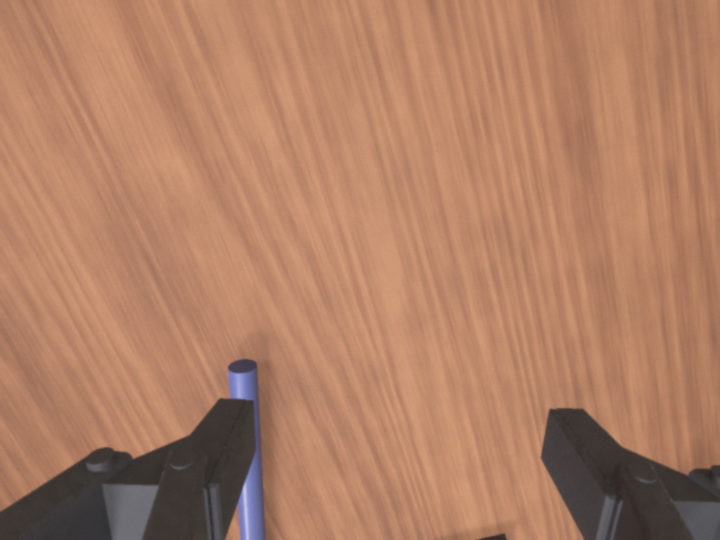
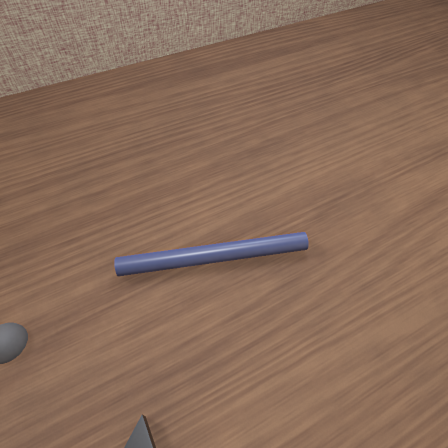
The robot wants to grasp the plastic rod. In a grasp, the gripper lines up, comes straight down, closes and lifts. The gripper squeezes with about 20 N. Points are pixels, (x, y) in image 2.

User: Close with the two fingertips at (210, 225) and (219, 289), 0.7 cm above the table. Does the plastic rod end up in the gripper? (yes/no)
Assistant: yes
